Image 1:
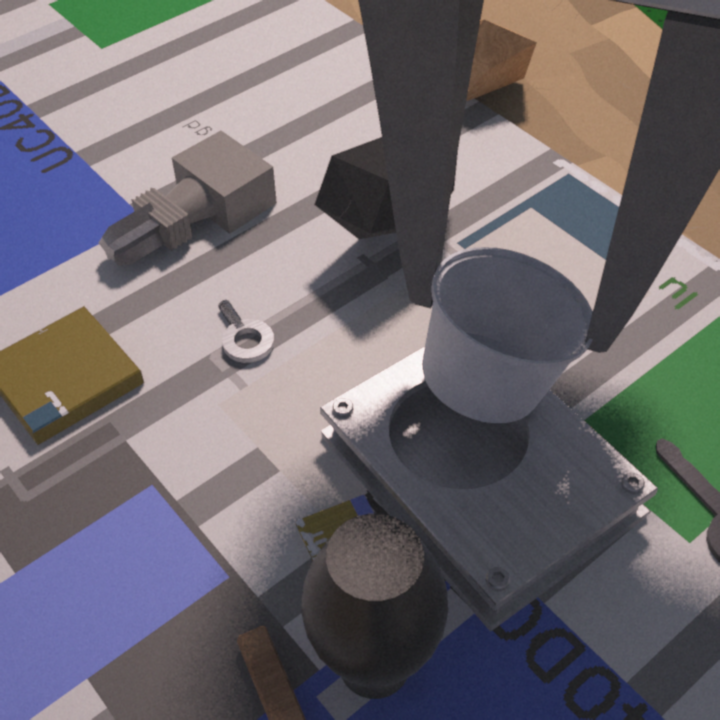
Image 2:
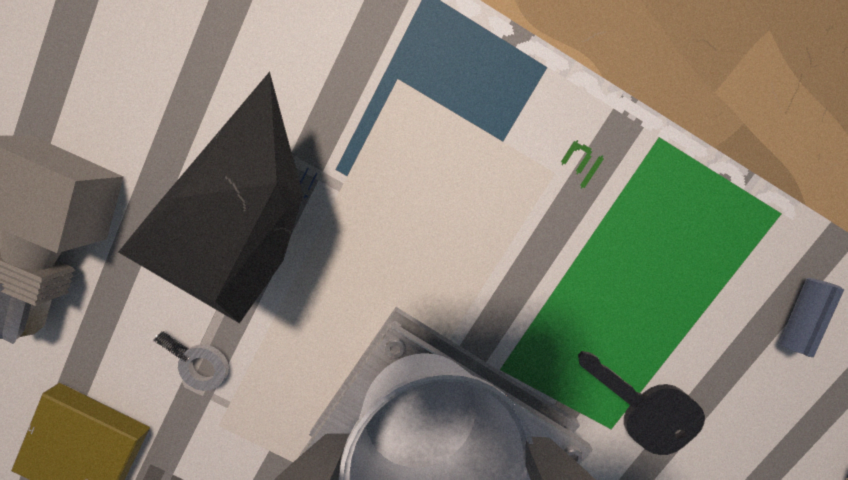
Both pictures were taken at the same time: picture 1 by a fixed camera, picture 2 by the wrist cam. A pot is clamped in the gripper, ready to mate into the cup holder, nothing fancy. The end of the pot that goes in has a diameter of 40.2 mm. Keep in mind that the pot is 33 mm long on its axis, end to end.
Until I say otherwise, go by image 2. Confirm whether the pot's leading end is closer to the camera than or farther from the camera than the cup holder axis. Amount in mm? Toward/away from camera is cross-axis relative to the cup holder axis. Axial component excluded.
closer, 19.2 mm
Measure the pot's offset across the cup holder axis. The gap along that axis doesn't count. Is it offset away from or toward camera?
Toward
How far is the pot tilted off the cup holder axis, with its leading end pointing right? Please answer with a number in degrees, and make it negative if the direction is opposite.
-11
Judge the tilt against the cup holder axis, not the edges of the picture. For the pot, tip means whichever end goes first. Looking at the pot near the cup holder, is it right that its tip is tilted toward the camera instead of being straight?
No
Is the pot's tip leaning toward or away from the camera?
It's leaning away from the camera.
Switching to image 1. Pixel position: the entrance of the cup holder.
(458, 429)
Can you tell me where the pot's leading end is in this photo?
(480, 376)
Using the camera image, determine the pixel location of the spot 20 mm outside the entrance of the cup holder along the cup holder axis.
(463, 391)
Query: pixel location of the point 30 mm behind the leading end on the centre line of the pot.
(511, 310)
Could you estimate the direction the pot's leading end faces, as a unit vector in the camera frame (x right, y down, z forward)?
[-0.23, 0.70, 0.68]
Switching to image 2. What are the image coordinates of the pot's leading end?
(421, 411)
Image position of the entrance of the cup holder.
(418, 447)
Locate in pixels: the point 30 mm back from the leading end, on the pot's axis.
(438, 465)
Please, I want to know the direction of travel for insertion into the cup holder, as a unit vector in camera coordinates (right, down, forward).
[0.02, -0.22, 0.98]
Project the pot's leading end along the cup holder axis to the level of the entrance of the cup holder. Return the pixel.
(422, 401)
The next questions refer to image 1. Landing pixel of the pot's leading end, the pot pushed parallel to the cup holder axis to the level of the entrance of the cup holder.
(479, 386)
